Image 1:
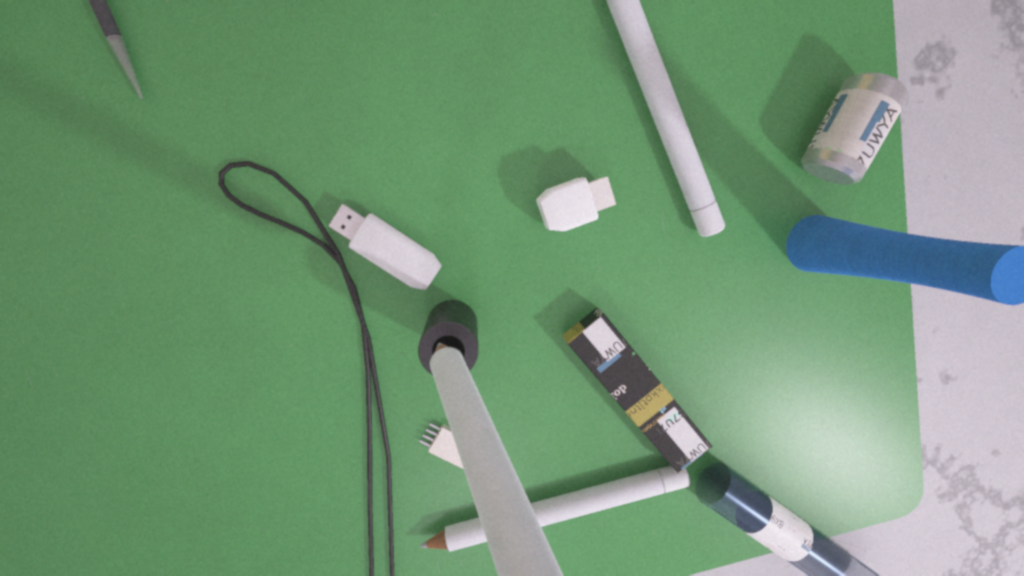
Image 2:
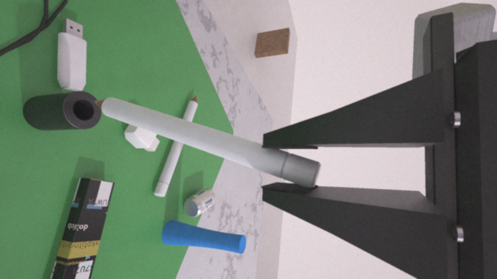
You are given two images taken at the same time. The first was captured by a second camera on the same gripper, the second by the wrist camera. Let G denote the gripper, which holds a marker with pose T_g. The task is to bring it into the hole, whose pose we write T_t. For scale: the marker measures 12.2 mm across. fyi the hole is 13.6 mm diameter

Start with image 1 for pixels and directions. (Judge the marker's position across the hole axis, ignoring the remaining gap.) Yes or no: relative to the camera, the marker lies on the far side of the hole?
No
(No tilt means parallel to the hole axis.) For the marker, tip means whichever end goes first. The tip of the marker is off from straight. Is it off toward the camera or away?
toward
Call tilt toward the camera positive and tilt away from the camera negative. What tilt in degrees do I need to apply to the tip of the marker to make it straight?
-7°
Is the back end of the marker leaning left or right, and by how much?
Right, 15°
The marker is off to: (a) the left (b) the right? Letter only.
a
